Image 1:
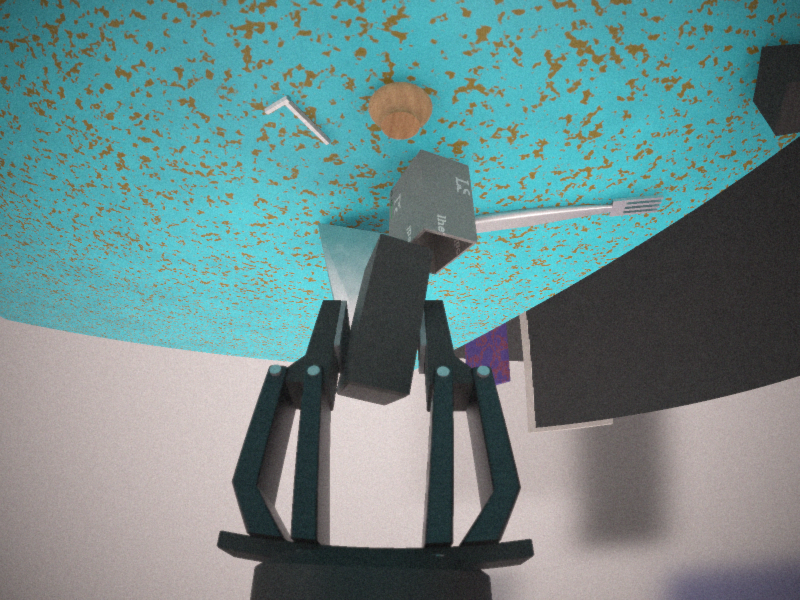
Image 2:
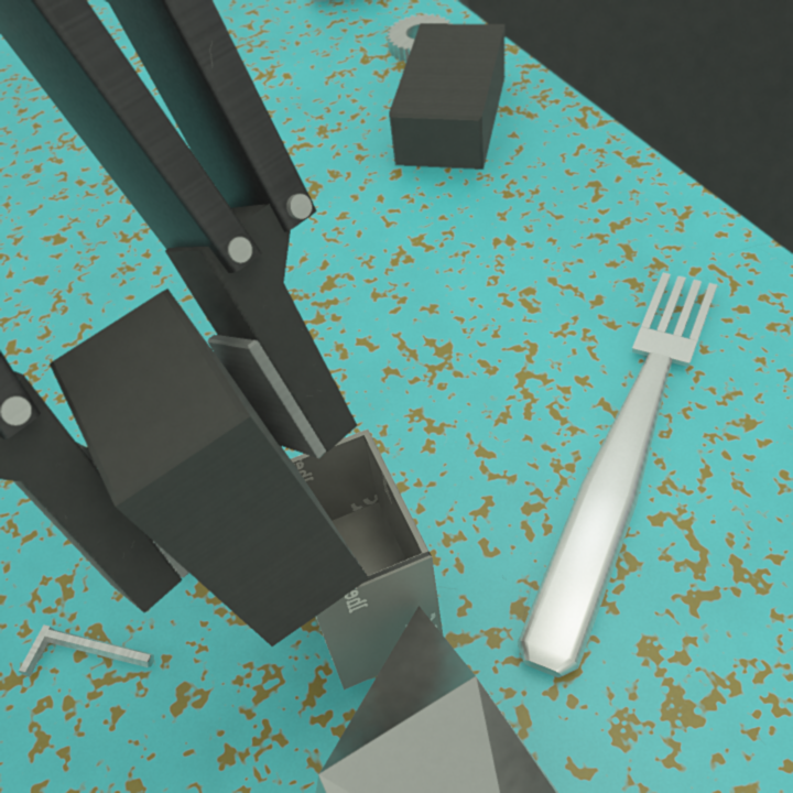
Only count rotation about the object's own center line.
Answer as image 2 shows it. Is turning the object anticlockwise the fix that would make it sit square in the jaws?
yes
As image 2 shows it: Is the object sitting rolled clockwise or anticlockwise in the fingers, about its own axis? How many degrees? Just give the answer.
16 degrees clockwise
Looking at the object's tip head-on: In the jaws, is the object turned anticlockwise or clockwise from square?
anticlockwise
